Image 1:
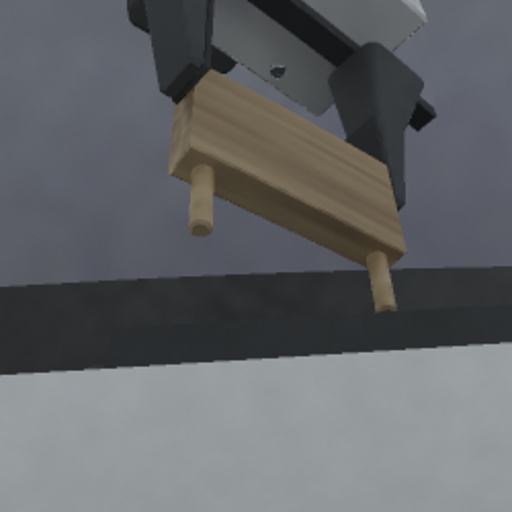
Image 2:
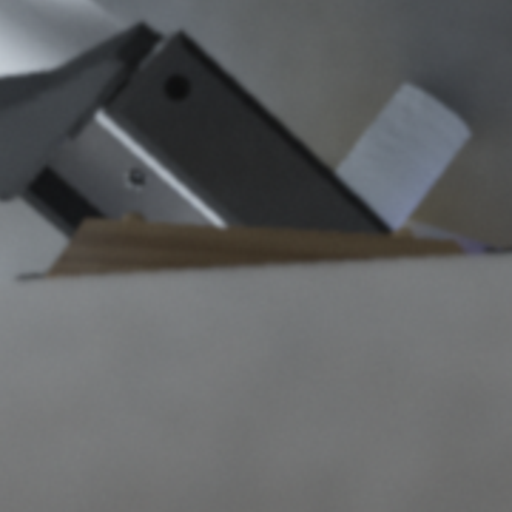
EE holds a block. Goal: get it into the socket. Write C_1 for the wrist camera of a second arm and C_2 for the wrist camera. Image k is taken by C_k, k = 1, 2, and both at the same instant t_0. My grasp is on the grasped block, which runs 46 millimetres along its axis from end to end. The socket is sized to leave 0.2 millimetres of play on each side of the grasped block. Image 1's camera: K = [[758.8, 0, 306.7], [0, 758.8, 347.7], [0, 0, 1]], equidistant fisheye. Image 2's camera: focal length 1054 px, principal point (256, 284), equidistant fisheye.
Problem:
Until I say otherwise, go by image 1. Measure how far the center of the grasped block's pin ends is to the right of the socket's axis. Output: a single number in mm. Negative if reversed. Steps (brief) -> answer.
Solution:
Leading end at (300, 275), socket at (281, 357)
Gap along the axis ≈ 13.8 mm
Pushed straight in, it lands at (300, 329)
Its miss has a component of 18.8 px to the right
Scale that way ≈ 5.9 px/mm
Offset = 18.8 / 5.9 = 3.2 mm
Final answer: 3.2
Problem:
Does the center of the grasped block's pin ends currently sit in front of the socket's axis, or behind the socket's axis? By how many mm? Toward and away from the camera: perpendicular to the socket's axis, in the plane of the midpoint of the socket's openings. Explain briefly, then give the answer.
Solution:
Leading end at (300, 275), socket at (281, 357)
Gap along the axis ≈ 13.8 mm
Pushed straight in, it lands at (300, 329)
Its miss has a component of 28.2 px toward the viewer
Scale that way ≈ 4.12 px/mm
Offset = 28.2 / 4.12 = 6.8 mm
Final answer: In front, 6.8 mm
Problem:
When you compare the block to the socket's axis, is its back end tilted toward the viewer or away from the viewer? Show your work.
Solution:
Leading end at (300, 275)
30 mm back along its center line: (290, 170)
If it were straight, that would be at (299, 182)
The difference has a component of 12.2 px toward the viewer
At about 3.99 px/mm, that's 12.2 / 3.99 = 3.1 mm
Its back end leans asin(3.1 / 30) = 6° that way, so its leading end points away from the viewer
Final answer: Toward
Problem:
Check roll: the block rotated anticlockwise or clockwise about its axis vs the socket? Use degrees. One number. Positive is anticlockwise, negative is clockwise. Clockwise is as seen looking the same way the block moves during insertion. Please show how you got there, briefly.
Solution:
Across its leading end, its midline runs from (190, 226) to (394, 317)
Matched to the socket, that would run from (175, 287) to (425, 263)
So it's rolled about 40° anticlockwise
Final answer: 40
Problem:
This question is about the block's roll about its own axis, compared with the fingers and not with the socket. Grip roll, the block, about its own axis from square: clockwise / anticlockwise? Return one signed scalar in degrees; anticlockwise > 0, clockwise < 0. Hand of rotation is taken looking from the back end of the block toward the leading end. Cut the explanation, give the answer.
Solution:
-7
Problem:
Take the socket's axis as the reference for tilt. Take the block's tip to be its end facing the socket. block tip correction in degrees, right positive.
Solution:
-4
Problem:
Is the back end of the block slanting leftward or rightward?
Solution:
It slants leftward.
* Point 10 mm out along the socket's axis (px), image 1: (282, 317)
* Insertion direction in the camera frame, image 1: [0.01, 0.72, -0.69]
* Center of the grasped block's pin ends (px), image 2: (268, 231)
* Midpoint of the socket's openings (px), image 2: (268, 172)
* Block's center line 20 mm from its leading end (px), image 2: (270, 263)
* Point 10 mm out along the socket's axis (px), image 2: (276, 180)
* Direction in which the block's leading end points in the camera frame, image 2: [0.00, -0.27, 0.96]
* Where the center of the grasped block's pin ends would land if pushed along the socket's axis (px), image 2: (258, 216)
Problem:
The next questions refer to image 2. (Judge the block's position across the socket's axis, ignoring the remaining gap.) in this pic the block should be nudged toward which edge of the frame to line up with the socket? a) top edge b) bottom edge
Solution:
a
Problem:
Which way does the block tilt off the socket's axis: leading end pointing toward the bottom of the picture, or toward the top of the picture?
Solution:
Up
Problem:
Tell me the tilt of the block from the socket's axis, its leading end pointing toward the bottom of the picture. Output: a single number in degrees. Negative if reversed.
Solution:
-2
